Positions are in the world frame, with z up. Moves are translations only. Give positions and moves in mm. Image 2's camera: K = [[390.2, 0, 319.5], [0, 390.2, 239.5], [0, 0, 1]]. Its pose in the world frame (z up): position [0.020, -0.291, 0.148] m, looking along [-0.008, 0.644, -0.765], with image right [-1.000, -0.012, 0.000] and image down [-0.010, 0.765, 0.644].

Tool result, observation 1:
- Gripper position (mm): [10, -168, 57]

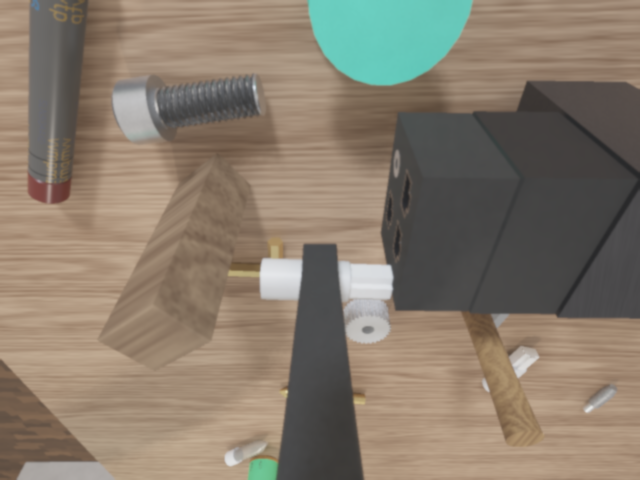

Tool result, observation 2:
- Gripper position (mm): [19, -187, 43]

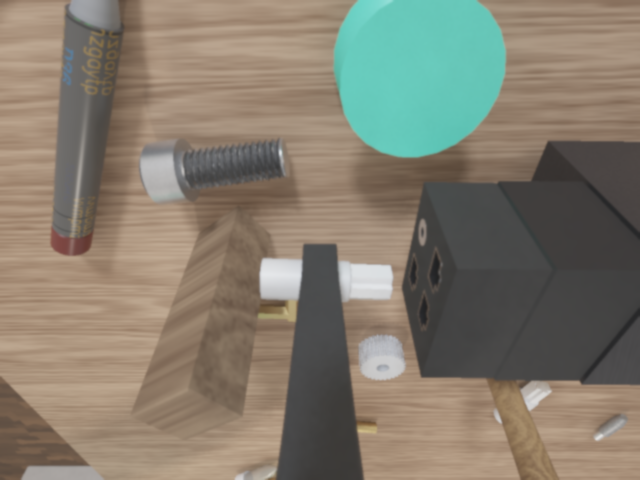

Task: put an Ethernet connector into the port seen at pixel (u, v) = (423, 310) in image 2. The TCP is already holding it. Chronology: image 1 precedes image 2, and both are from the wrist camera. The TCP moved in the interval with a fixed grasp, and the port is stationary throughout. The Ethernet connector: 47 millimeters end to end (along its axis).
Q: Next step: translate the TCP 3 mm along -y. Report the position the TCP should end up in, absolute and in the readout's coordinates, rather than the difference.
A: [19, -190, 43]
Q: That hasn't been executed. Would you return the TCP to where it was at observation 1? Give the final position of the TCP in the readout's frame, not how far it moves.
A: [10, -168, 57]
